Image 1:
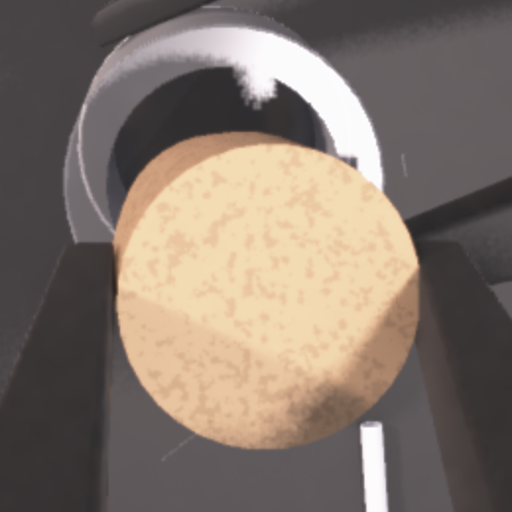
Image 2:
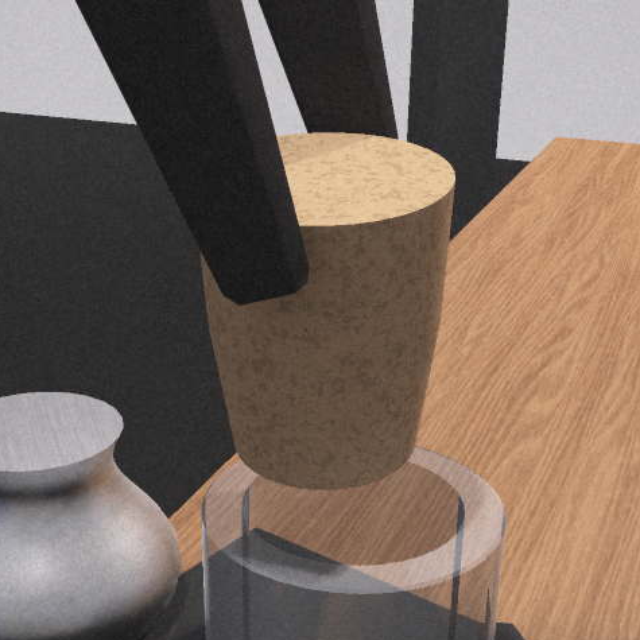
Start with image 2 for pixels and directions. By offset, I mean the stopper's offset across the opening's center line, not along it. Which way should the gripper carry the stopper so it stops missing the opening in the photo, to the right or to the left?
It should carry it to the right.
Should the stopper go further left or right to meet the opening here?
right
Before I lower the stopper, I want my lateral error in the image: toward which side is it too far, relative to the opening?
The left.
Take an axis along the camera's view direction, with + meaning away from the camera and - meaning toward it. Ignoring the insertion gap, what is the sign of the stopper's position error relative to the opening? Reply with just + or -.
+
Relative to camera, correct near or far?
Near
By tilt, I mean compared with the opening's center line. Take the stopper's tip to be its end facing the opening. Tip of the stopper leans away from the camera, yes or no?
Yes
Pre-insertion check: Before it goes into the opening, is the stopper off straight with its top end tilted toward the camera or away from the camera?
Its top end is tilted 6° toward the camera.
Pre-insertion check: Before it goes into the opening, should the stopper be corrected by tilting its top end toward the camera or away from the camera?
Its top end should be tilted 6° away from the camera.
